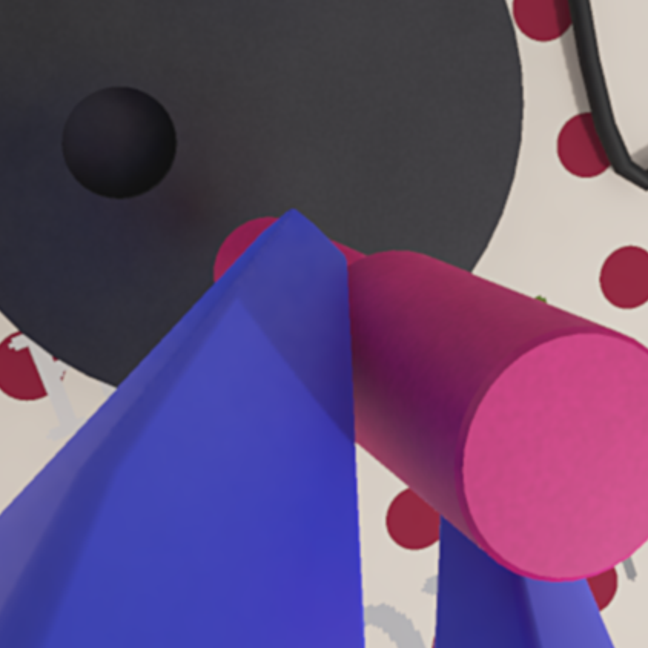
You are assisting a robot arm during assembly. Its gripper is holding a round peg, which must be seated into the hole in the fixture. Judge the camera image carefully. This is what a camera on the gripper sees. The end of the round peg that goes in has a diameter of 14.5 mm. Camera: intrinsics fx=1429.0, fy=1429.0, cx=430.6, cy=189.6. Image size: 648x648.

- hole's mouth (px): (120, 143)
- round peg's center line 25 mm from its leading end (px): (317, 301)
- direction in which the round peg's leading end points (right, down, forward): [-0.36, -0.10, 0.93]
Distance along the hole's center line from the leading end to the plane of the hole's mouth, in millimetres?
Can't tell exactly when looking along the axis: about 32 to 56 mm. A look from the side would help.
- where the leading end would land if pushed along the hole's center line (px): (222, 232)
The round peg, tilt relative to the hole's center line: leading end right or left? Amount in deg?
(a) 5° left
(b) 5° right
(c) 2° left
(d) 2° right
a
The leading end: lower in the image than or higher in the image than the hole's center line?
lower
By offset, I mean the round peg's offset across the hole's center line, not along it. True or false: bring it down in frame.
False
